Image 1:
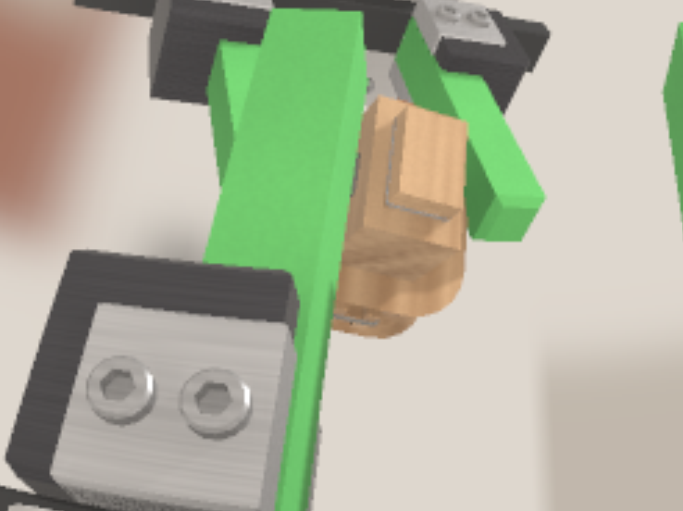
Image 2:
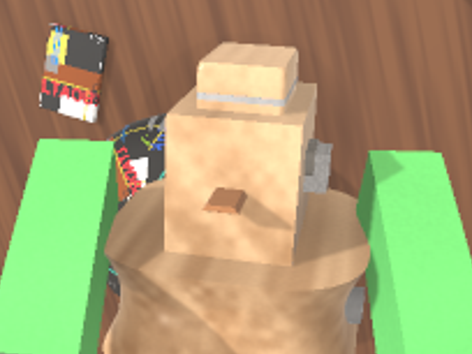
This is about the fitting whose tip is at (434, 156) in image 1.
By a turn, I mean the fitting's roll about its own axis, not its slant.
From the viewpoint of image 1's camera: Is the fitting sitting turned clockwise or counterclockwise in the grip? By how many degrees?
12° clockwise

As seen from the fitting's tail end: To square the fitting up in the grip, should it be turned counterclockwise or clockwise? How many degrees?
12° clockwise
